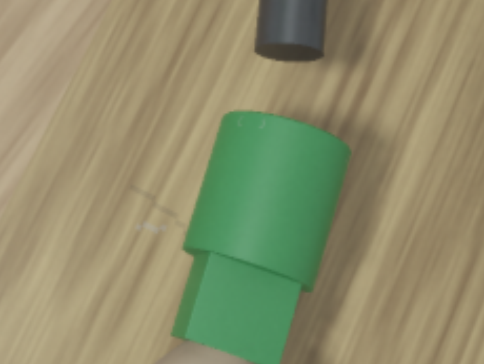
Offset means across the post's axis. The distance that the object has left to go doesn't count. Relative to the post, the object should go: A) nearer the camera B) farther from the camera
A

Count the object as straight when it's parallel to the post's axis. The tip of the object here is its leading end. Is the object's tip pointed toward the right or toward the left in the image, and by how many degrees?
Toward the right, 10°

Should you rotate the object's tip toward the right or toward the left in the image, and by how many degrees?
Toward the left, 10°

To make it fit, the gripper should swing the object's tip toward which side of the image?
Left
